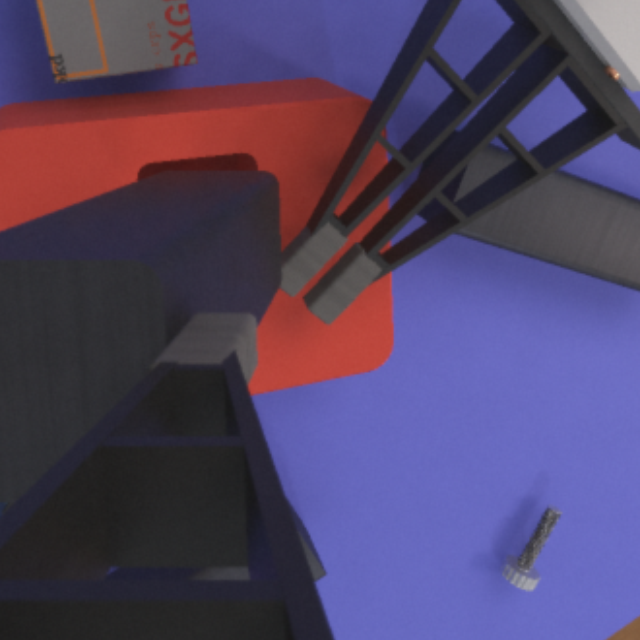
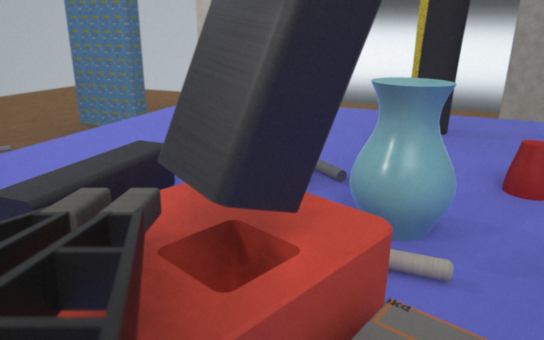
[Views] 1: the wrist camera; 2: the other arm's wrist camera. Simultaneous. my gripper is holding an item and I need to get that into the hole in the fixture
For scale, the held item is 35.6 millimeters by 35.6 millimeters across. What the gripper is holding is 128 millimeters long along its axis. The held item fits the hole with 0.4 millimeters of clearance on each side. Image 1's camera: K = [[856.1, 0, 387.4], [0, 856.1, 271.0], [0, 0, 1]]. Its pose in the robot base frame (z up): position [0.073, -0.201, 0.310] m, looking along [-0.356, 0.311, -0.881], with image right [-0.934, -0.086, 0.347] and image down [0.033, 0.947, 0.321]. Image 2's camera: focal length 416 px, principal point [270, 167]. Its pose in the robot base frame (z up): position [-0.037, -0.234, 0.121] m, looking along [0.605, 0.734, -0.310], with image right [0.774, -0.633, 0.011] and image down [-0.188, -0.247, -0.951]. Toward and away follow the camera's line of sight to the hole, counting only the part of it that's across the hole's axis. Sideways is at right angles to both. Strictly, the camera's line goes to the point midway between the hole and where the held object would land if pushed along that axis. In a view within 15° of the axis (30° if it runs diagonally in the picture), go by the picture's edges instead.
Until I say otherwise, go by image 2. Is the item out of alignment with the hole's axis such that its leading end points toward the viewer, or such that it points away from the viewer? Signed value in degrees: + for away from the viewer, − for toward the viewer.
-6.5

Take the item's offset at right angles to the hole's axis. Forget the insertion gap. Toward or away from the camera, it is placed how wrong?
Too much toward the camera

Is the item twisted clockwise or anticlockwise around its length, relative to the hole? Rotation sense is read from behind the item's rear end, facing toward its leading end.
clockwise

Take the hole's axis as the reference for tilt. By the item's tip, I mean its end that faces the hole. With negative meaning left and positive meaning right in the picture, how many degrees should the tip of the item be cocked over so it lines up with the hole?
20.8°

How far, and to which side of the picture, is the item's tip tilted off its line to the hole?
20.8° to the left
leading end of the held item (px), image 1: [218, 233]
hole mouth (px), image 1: [203, 215]
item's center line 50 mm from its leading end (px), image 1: [175, 269]
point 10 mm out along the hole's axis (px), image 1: [208, 224]
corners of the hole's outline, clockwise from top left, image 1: [135, 164], [256, 151], [266, 261], [151, 279]
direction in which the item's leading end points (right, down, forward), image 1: [0.00, -0.21, 0.98]
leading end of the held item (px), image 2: [228, 186]
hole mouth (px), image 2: [229, 250]
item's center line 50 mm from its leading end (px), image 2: [285, 32]
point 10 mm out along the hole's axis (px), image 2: [228, 223]
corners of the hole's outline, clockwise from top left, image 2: [151, 250], [233, 217], [305, 250], [223, 296]
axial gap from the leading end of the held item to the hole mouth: 23.3 mm
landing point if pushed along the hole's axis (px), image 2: [229, 252]
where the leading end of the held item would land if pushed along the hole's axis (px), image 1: [205, 212]
